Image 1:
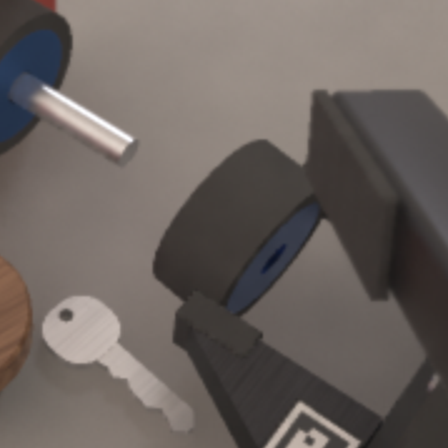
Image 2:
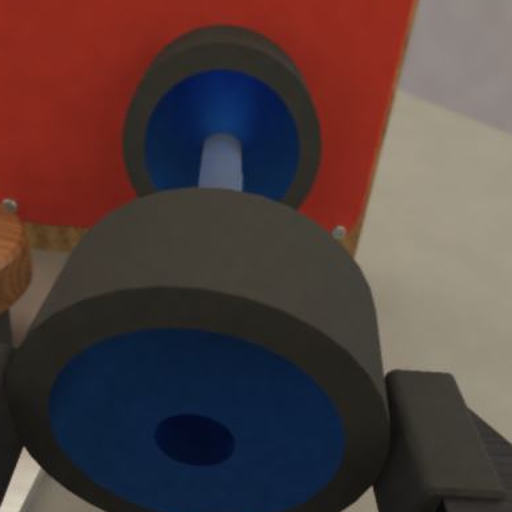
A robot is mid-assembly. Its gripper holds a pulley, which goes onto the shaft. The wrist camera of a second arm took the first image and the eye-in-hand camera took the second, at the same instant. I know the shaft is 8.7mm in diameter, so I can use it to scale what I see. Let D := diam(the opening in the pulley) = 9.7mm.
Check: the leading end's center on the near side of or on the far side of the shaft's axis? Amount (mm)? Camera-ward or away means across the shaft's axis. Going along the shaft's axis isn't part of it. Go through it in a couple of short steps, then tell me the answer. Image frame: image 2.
Image 2: leading end at (216, 330), shaft at (218, 229)
Image 1: leading end at (210, 208), shaft at (128, 153)
Let g be the gap along the axis, d the offset away from image 2's camera, and s the offset to the right in image 2
s ≈ 0.5 mm
In image 2 it looks 14.1 mm out along the axis: 0.45 g + 0.89 d = 14.1
In image 1 it looks 24.8 mm out along the axis: 0.93 g + 0.3 d + 0.19 s = 24.8
Solving: g = 25.6 mm, d = 2.9 mm
Final answer: far side, 2.9 mm
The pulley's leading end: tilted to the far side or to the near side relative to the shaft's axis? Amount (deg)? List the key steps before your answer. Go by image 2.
Leading end at (216, 330)
20 mm back along its center line: (194, 439)
If it were straight, that would be at (212, 433)
The difference has a component of 8.3 px to the far side
At about 5.82 px/mm, that's 8.3 / 5.82 = 1.4 mm
Its tail end leans asin(1.4 / 20) = 4° that way, so its leading end points to the near side
Final answer: near side, 4 degrees
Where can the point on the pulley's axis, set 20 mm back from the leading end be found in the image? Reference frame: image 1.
(272, 258)
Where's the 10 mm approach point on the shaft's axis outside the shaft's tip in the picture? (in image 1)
(160, 172)
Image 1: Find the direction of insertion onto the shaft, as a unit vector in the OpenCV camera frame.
[-0.78, -0.48, 0.39]
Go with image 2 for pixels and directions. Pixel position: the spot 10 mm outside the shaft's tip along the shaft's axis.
(216, 258)
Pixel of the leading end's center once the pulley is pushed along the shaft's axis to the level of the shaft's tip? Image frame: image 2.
(220, 245)
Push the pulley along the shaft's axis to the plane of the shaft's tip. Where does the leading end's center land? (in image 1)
(129, 159)
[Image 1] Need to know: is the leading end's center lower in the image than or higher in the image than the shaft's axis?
lower
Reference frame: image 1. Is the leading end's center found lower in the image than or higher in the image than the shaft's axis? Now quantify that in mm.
lower, 1.2 mm
